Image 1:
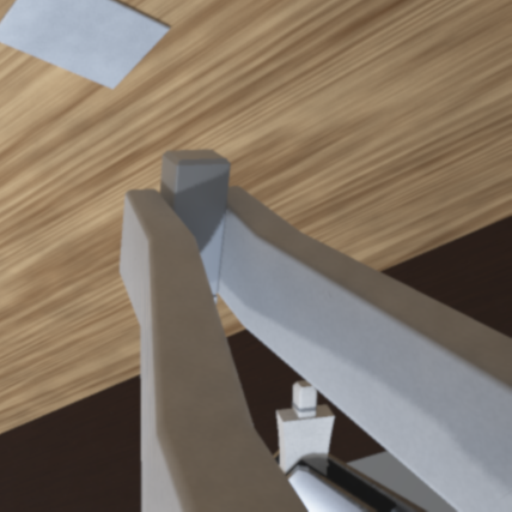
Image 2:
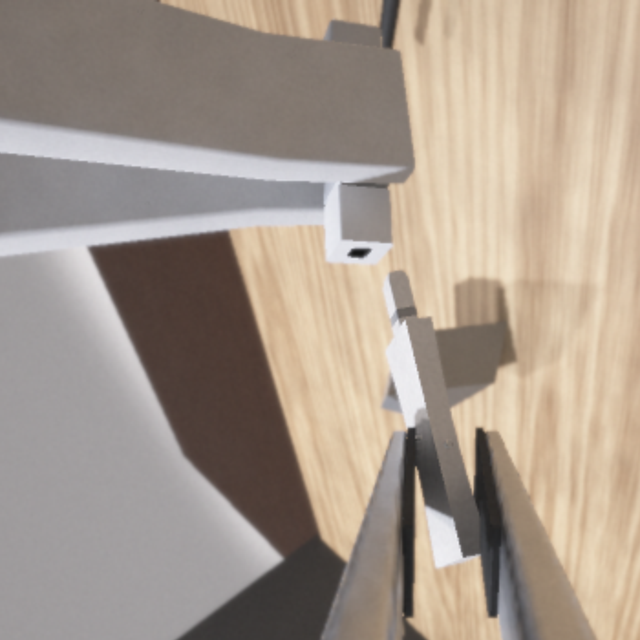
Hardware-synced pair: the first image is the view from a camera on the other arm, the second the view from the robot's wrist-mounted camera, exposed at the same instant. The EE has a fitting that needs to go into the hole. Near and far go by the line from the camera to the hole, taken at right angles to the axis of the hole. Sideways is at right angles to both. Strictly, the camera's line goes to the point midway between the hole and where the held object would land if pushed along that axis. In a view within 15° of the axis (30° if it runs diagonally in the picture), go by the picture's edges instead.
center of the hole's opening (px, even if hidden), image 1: (181, 327)
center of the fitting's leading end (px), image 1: (306, 383)
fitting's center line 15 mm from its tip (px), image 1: (304, 427)
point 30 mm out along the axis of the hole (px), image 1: (173, 427)
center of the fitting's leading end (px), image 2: (393, 275)
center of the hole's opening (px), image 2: (359, 253)
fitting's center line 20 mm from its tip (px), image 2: (422, 395)
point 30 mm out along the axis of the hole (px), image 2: (366, 401)
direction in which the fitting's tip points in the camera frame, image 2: [-0.23, -0.95, 0.21]
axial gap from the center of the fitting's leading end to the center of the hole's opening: 0.0150 m
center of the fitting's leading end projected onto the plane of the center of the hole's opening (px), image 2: (388, 184)
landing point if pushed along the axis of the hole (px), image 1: (313, 331)
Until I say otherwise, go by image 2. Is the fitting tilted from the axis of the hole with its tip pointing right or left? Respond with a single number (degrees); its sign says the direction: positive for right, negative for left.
-10
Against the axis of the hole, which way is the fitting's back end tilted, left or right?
right
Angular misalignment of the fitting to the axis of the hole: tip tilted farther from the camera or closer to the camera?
farther
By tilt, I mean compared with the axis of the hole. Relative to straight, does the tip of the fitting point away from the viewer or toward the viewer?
away
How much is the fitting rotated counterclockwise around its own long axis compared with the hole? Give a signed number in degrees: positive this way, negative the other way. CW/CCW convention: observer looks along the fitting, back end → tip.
3
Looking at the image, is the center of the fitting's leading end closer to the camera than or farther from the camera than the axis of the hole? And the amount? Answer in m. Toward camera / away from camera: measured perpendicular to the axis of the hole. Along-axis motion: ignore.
0.0314 m closer
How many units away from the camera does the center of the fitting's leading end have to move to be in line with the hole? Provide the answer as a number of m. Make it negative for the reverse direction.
0.0314
